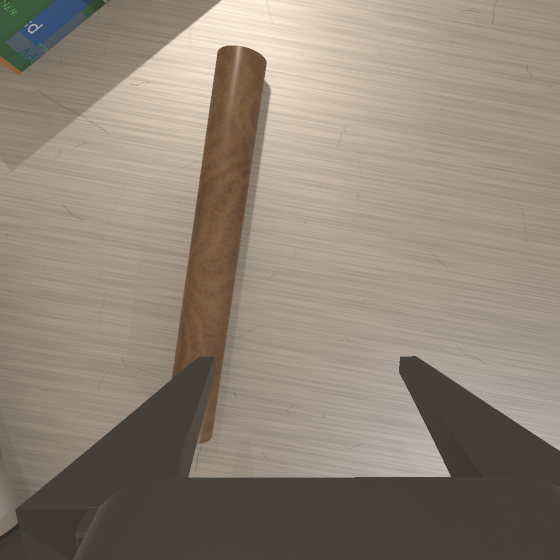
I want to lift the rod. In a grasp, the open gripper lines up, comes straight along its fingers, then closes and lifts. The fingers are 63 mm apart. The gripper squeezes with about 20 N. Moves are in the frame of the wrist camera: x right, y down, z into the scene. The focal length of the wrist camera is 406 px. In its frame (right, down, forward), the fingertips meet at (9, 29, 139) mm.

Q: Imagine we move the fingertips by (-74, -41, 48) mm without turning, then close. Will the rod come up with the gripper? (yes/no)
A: no
